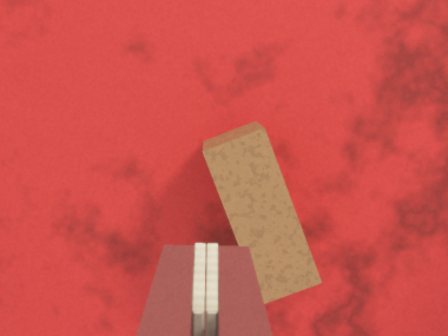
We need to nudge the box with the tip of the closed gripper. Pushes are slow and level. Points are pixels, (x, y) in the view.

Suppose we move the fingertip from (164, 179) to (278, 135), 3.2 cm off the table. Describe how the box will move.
It slides, and turns clockwise by about 55° (seen from above).
